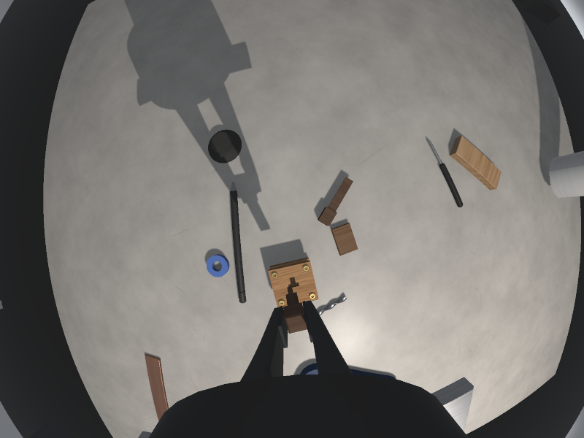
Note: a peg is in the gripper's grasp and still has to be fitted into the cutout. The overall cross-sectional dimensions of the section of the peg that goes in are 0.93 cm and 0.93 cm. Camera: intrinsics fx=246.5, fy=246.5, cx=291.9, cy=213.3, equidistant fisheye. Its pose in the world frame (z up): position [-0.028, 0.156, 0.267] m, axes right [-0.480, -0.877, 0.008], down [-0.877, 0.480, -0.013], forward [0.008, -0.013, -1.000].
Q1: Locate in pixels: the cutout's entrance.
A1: (293, 282)
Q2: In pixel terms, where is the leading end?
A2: (290, 291)
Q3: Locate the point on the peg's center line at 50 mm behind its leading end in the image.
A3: (296, 320)
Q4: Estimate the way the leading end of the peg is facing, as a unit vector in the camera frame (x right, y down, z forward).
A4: [-0.08, -0.08, 0.99]
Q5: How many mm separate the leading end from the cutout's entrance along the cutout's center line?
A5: Can't tell exactly from this far: probably 27 to 53 mm. A closer look would settle it.
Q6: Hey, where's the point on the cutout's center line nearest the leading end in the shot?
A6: (293, 294)
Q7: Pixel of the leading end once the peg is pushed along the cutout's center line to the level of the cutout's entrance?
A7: (290, 279)
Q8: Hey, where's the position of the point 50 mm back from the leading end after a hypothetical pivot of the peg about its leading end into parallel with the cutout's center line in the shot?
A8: (290, 313)
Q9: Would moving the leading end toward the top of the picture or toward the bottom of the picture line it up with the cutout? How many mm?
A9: down, 3 mm
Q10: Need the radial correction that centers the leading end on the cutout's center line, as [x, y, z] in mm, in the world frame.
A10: [-3.9, -0.6, 0.0]
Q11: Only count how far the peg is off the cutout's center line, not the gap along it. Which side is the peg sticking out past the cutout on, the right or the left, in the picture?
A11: left
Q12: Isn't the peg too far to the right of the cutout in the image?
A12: No
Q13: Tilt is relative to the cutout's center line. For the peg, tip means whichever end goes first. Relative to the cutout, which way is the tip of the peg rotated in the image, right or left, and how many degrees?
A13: Left, 4 degrees
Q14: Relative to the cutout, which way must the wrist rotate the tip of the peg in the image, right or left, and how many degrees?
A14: Right, 4 degrees
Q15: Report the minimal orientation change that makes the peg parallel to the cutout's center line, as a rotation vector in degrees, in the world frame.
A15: [-1, 7, 0]
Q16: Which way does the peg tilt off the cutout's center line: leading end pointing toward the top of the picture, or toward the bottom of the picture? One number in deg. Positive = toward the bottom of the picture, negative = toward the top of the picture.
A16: -5
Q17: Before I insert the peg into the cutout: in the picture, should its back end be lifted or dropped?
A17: Lifted
